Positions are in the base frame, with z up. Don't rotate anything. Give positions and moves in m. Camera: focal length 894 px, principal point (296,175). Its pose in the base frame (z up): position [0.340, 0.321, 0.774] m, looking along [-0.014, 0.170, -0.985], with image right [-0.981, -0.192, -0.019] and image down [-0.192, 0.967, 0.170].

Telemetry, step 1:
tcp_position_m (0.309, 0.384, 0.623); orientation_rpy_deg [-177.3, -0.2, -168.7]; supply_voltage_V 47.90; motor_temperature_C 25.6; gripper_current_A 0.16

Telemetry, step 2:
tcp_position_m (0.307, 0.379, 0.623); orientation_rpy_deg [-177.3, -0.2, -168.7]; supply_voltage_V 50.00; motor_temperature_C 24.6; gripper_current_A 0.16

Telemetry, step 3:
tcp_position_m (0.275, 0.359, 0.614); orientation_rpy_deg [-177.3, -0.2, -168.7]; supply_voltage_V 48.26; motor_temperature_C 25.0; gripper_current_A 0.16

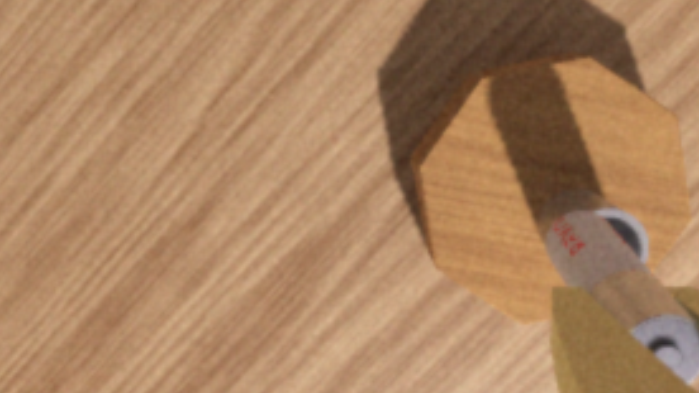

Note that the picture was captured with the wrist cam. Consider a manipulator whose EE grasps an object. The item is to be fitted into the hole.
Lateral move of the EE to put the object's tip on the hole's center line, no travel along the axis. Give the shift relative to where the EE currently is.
(-0.009, 0.002, 0.000)

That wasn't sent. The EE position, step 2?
(0.307, 0.379, 0.623)
